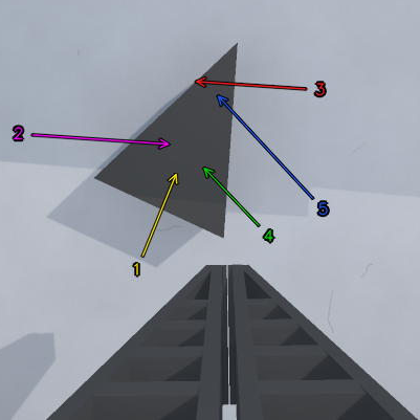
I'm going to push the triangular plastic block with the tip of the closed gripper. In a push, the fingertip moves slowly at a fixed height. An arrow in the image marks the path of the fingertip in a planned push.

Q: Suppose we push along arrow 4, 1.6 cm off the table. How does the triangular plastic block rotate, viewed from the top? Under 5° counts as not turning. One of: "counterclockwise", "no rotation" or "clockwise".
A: clockwise
